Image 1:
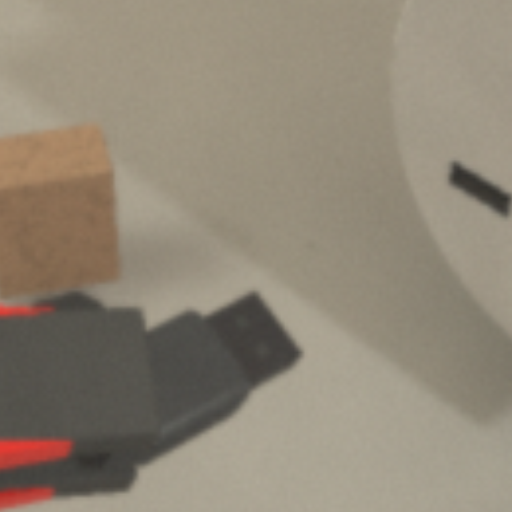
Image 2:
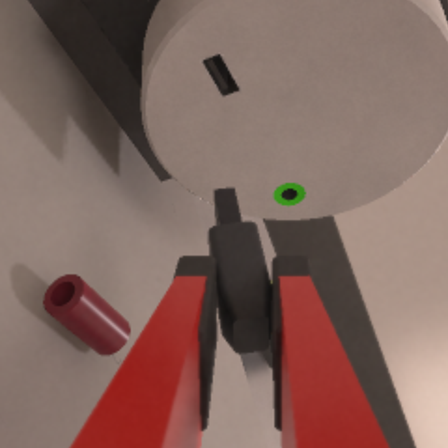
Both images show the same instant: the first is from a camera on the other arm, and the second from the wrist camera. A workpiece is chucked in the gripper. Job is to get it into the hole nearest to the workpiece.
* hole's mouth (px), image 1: [479, 189]
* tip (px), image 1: [274, 328]
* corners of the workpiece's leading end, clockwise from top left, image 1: [256, 288], [305, 353], [293, 368], [245, 304]
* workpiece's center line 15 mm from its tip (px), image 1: [198, 369]
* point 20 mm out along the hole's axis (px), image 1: [395, 246]
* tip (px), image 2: [225, 208]
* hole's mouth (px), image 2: [221, 75]
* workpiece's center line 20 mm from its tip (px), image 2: [239, 276]
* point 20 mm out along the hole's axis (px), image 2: [224, 129]
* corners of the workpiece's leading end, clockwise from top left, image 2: [213, 188], [234, 186], [236, 227], [215, 230]
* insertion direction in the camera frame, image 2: [-0.06, -0.76, 0.65]
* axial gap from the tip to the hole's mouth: 45.4 mm
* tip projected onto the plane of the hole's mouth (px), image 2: [217, 75]
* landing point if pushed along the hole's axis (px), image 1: [477, 191]
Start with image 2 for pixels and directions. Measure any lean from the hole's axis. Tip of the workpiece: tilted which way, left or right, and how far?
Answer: 6° to the left
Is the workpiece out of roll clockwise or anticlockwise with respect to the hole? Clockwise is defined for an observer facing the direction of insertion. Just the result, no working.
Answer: clockwise
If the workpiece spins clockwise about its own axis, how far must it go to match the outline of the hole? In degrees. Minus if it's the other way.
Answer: -23
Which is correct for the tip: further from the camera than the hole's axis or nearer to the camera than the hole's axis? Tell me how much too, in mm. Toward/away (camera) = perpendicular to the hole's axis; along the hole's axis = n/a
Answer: 0.0 mm
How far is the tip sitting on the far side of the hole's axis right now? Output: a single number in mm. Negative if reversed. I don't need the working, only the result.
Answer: 0.0
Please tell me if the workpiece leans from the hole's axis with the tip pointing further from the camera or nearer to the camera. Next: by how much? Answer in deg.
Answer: 4 degrees further
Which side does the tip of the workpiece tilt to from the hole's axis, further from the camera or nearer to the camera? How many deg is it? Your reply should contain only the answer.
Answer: 4 degrees further
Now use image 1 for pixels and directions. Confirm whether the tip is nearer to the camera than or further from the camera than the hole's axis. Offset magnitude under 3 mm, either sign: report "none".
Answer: none
